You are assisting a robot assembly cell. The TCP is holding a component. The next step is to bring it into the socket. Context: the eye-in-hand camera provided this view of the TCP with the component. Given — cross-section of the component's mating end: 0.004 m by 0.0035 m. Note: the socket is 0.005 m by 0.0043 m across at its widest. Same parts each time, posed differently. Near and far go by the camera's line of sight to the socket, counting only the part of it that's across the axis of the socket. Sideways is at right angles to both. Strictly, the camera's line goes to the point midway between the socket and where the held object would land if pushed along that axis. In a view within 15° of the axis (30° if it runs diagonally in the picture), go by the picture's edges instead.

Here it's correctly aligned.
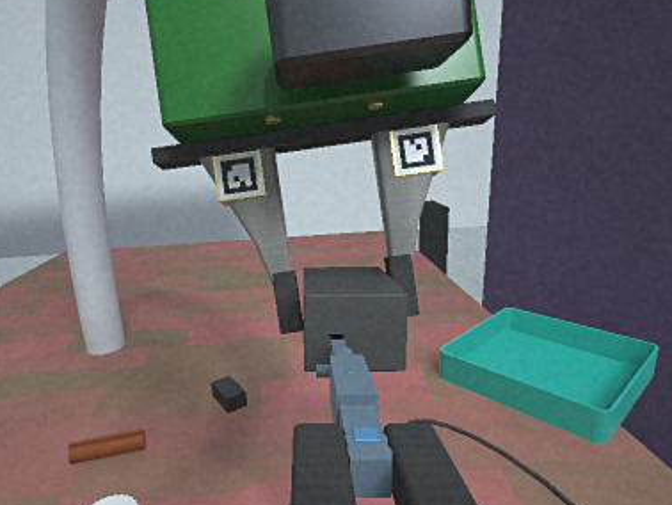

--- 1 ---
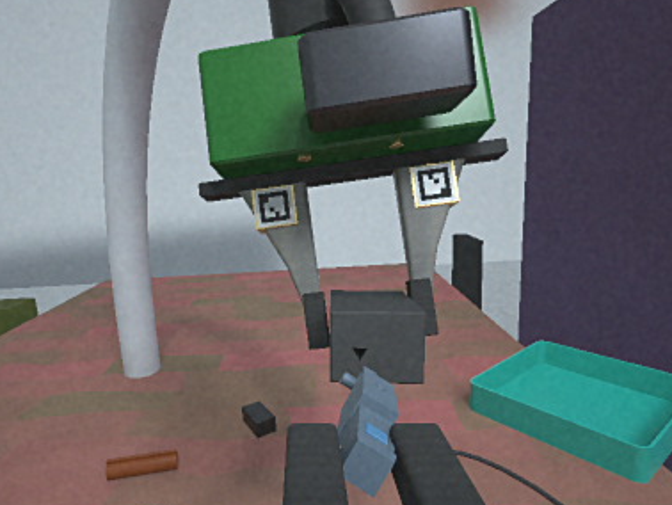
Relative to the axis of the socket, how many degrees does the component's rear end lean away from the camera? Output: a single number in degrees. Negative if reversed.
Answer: -6
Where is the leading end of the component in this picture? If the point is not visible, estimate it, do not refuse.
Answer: [367, 372]
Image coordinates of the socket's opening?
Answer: [359, 352]

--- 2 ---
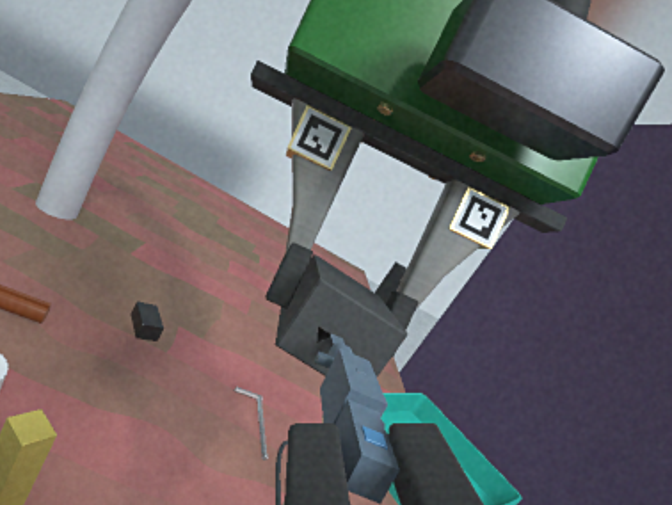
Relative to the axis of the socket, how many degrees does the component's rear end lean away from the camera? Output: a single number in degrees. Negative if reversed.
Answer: 1
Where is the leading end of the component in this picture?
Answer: [335, 339]
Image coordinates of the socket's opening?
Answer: [322, 334]

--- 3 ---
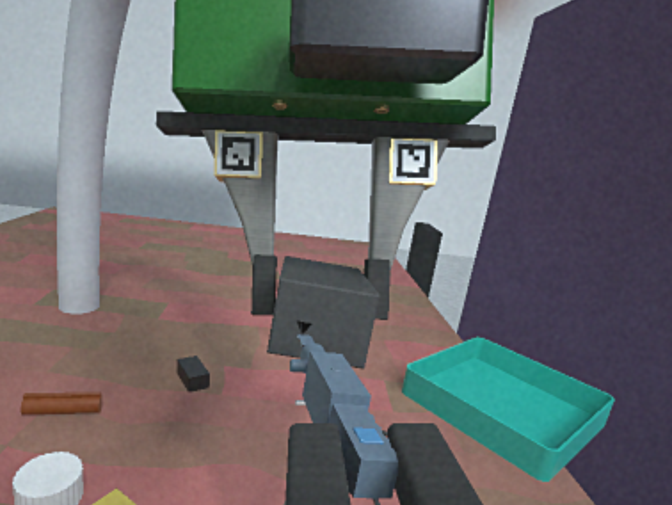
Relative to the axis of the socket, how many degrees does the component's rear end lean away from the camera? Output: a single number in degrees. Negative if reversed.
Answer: 2
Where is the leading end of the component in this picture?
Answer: [303, 338]
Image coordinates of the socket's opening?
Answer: [303, 326]

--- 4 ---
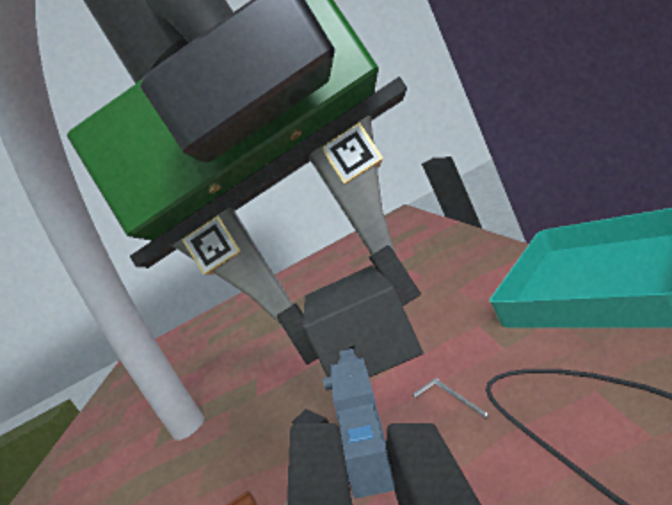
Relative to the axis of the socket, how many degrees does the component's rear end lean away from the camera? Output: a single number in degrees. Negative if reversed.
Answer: -2
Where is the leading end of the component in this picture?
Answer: [347, 353]
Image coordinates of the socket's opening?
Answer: [349, 352]

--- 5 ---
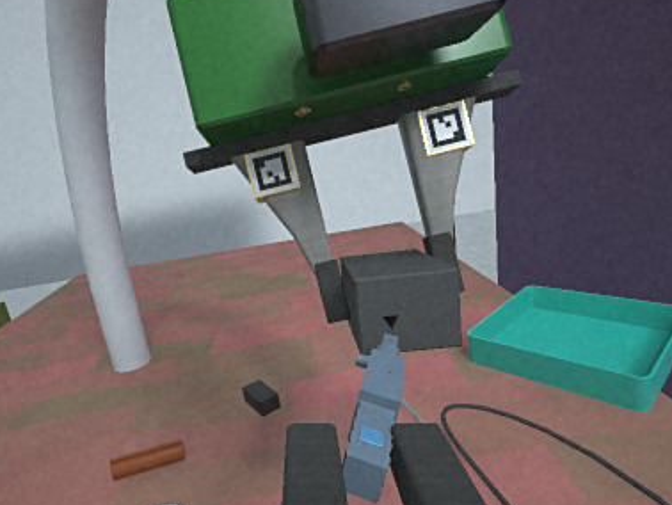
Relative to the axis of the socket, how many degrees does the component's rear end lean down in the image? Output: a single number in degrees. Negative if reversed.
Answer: 3
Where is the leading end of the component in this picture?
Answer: [390, 338]
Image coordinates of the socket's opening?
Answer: [390, 320]

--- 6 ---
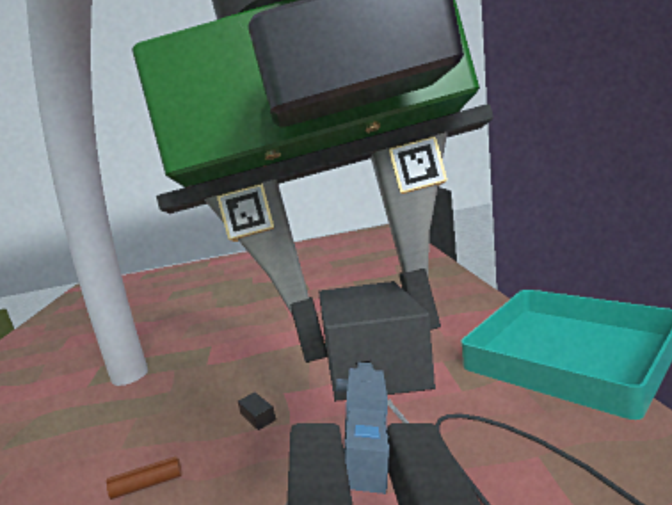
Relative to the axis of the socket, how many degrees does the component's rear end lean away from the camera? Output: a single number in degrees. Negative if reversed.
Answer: -10
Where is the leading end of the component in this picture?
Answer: [364, 366]
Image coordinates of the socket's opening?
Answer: [363, 366]

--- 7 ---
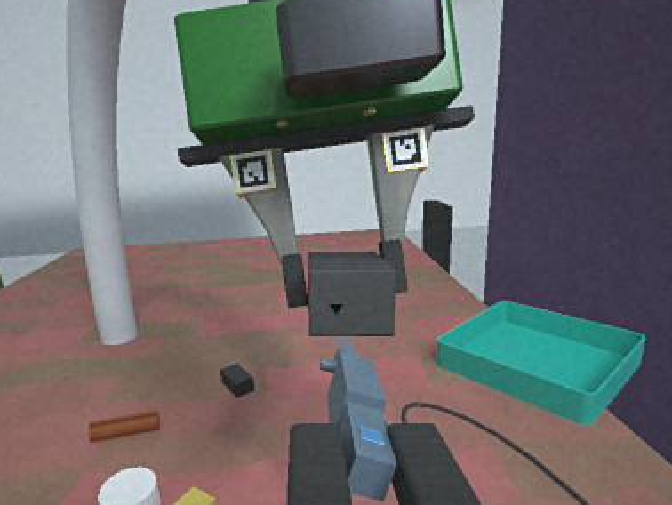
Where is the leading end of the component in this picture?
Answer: [342, 343]
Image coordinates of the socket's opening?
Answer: [336, 308]
